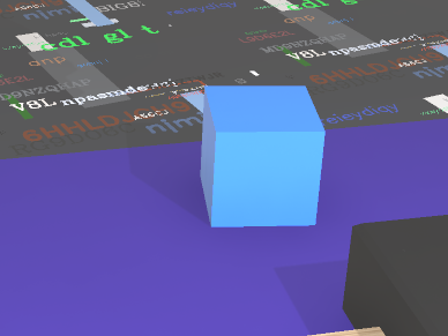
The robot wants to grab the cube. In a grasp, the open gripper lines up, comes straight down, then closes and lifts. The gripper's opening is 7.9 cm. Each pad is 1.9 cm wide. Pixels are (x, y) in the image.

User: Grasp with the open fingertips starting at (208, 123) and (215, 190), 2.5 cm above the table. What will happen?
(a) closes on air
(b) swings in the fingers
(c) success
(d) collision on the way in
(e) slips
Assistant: c
